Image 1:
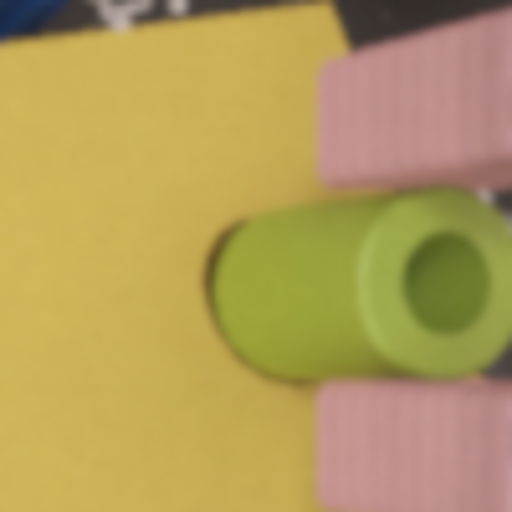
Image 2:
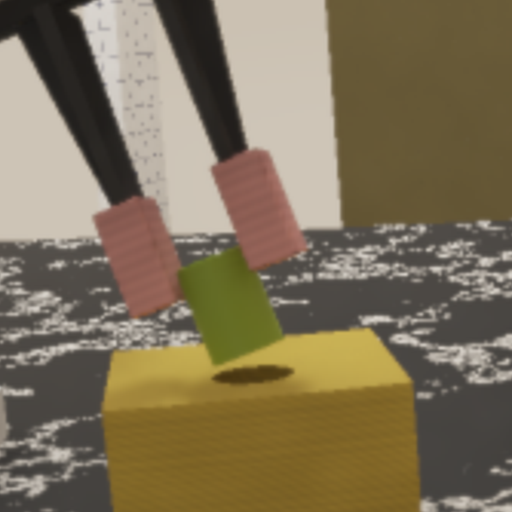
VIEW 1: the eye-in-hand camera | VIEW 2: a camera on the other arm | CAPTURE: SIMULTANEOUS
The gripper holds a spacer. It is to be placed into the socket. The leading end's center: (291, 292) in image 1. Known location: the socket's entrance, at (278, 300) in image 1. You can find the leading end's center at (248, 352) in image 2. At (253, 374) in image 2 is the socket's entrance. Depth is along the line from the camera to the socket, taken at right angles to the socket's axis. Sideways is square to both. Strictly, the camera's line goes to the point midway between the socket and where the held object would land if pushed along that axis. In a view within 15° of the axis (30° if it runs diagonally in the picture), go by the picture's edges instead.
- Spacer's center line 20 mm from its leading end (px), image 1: (445, 283)
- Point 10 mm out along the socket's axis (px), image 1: (353, 260)
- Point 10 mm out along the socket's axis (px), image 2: (248, 324)
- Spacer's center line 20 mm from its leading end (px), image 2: (211, 258)
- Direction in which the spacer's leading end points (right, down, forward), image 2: [0.37, 0.93, -0.05]
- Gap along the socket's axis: 4.0 mm
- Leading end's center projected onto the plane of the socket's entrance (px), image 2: (250, 372)
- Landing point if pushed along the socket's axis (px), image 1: (262, 307)
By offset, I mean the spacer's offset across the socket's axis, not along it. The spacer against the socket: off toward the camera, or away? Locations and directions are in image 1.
toward the camera
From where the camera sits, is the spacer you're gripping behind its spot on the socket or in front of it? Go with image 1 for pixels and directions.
In front
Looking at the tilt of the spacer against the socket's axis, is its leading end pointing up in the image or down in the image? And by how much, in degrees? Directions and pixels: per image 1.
Up, 14°
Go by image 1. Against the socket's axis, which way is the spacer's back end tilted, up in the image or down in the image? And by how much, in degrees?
Down, 14°
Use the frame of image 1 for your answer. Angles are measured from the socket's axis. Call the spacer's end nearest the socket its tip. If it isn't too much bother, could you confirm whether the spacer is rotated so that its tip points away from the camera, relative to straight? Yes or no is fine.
Yes
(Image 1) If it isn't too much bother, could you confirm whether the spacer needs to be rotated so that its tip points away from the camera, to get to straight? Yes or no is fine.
No
